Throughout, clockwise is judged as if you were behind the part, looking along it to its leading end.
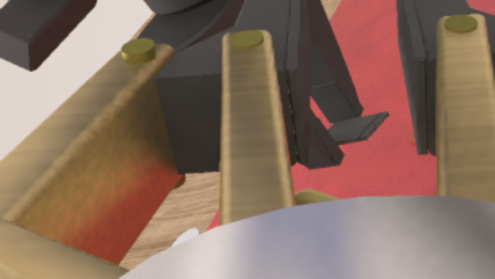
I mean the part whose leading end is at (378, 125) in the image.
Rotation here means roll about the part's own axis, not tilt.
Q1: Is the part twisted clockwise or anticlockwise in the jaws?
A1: anticlockwise
